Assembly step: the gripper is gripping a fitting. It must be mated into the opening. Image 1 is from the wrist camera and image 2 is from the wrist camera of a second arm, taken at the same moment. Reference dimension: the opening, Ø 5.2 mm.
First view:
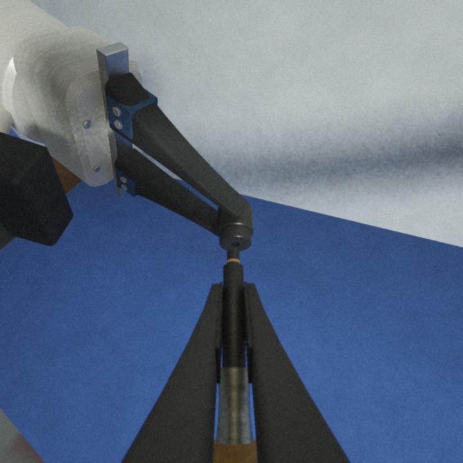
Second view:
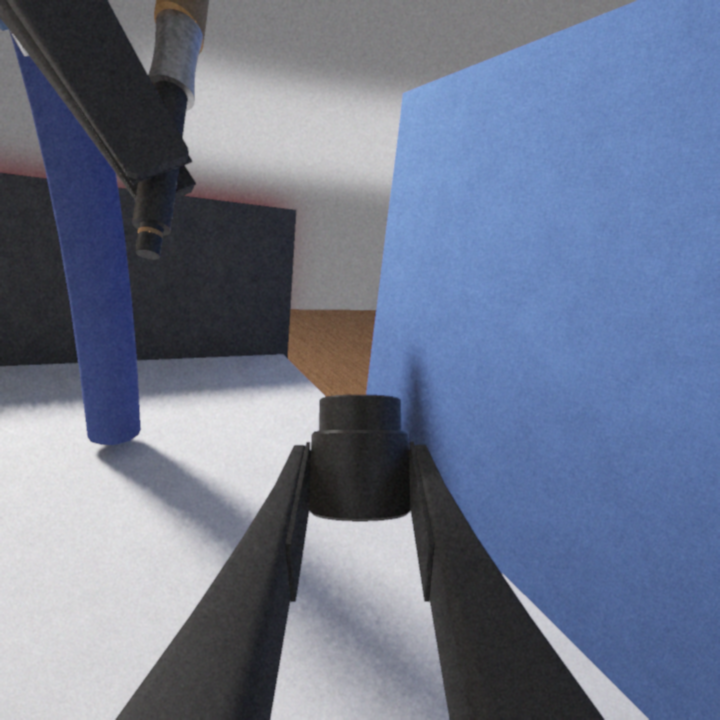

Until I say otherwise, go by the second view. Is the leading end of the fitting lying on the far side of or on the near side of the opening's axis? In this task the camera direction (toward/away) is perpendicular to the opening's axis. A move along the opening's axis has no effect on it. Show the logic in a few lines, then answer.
The second view: tip at x=147, y=254, opening at x=359, y=398
The first view: tip at x=233, y=251, opening at x=235, y=244
Let g be the gap along the axis, d the offset away from the second view's camera, and s the offset to the right in the second view
s ≈ -44.9 mm
In the second view it looks 29.0 mm out along the axis: 0.99 g - 0.1 d - 0.03 s = 29.0
In the first view it looks -0.8 mm across the axis (right is positive): 1.0 d - 0.04 s = -0.8
Solving: g = 27.7 mm, d = -2.6 mm
Final answer: near side

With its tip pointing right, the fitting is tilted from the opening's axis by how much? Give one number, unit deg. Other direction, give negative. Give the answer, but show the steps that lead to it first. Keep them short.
Tip at x=147, y=254
50 mm back along its center line: x=176, y=49
If it were straight, that would be at x=169, y=47
The difference has a component of 7.5 px right
At about 4.87 px/mm, that's 7.5 / 4.87 = 1.5 mm
Its back end leans asin(1.5 / 50) = 2° that way, so its tip points left
Final answer: -2
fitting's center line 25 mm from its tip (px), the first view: x=233, y=322
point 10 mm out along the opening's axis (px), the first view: x=235, y=260
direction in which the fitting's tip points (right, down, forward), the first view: [0.00, -0.87, 0.50]
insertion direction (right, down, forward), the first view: [-0.01, -0.85, 0.53]
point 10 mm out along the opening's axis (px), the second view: x=359, y=354
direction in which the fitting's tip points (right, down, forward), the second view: [-0.03, 0.98, -0.20]
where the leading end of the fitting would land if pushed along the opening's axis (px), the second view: x=133, y=391
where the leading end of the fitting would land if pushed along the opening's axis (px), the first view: x=232, y=192
